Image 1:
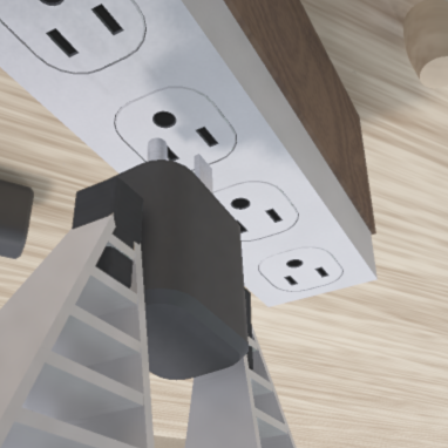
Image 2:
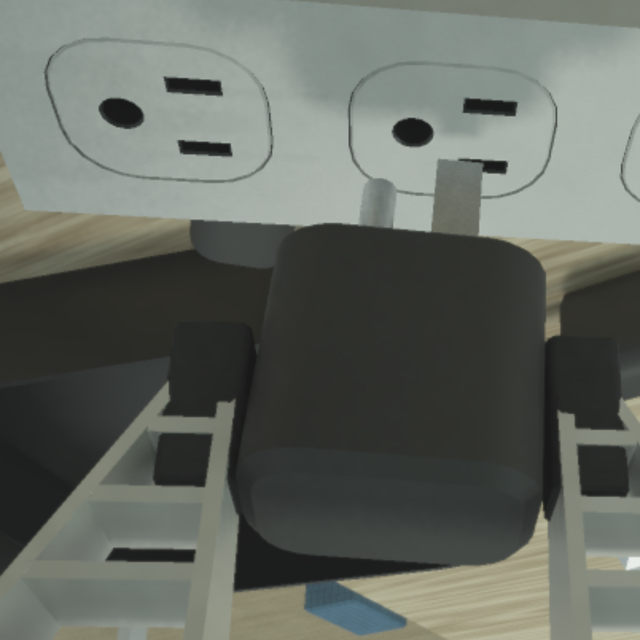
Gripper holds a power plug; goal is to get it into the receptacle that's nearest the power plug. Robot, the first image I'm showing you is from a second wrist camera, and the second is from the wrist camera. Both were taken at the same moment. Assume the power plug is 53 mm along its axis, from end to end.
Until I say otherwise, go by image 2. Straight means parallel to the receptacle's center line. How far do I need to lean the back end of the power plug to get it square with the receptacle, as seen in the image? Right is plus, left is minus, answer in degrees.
3.2°

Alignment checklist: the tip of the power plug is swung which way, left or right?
right

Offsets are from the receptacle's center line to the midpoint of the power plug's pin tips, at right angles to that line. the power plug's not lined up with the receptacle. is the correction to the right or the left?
to the right

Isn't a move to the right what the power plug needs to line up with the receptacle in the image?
Yes

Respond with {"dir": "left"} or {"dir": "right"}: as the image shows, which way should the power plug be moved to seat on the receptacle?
{"dir": "right"}

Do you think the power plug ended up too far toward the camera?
Yes

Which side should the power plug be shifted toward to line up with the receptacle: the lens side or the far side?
the far side

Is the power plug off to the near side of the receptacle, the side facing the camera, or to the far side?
near

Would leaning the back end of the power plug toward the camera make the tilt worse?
Yes

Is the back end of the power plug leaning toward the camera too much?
Yes

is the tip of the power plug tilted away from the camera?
yes
